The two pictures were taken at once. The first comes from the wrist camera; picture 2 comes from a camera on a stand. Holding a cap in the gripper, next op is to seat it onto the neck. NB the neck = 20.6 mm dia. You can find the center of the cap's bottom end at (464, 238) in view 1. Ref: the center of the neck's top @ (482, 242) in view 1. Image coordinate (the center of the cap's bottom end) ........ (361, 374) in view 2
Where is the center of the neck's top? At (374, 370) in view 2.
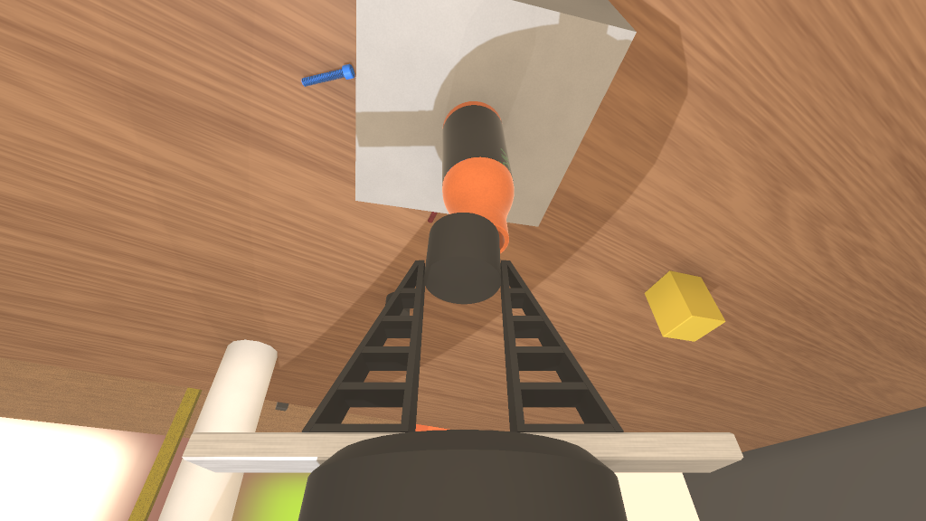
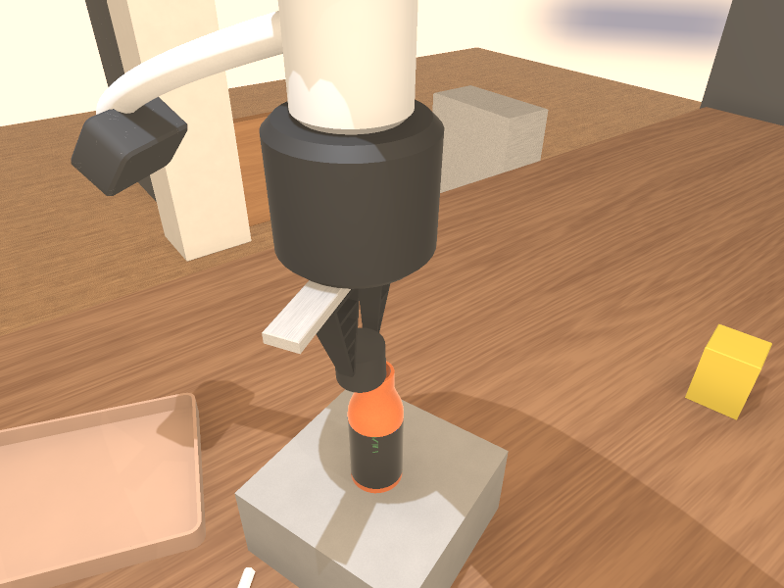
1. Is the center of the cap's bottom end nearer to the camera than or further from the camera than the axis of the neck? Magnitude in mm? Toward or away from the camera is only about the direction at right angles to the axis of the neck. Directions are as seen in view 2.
nearer, 4.7 mm

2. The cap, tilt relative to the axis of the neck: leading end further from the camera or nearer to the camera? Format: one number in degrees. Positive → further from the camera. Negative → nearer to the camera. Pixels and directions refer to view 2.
3.3

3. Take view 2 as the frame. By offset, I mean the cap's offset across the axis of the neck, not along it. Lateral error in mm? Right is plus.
-7.2 mm

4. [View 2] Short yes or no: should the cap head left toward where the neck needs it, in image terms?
No
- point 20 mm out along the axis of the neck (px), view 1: (486, 283)
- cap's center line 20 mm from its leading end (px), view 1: (462, 280)
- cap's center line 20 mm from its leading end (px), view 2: (359, 346)
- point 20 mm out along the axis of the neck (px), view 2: (374, 341)
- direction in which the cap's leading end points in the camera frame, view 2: [0.02, 0.79, 0.61]
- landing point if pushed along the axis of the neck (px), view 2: (361, 377)
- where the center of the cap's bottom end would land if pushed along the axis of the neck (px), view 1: (464, 234)

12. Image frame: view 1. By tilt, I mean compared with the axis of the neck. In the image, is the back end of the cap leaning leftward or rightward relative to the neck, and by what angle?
Leftward, 3.6°

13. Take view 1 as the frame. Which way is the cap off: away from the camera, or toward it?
toward

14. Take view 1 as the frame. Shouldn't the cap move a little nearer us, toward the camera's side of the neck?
No
